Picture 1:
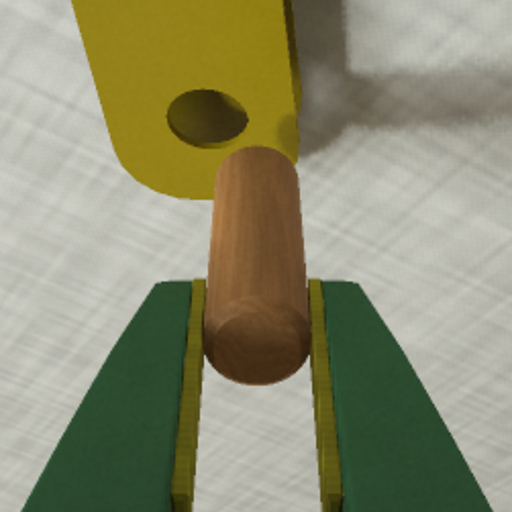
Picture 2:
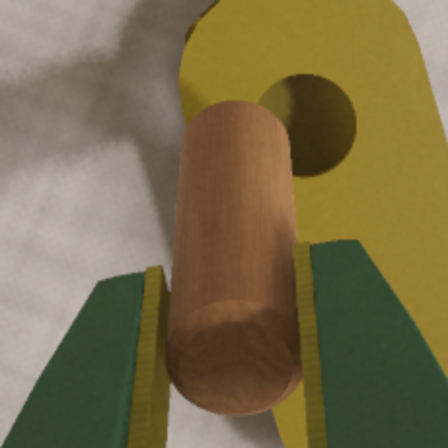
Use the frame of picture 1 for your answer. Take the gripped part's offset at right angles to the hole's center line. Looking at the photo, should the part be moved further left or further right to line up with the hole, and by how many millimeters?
Further left, 9.8 mm
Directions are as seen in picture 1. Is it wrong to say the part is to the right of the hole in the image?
No
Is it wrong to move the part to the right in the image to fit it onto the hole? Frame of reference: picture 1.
Yes
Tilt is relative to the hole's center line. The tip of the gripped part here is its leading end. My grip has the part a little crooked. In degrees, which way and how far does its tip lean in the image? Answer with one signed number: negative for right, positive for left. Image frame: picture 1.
2°
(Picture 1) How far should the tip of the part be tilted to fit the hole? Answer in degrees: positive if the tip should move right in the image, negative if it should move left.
+2°
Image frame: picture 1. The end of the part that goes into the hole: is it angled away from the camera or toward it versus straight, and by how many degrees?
Away from the camera, 19°
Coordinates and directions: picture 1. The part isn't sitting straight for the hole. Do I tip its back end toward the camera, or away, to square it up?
Away
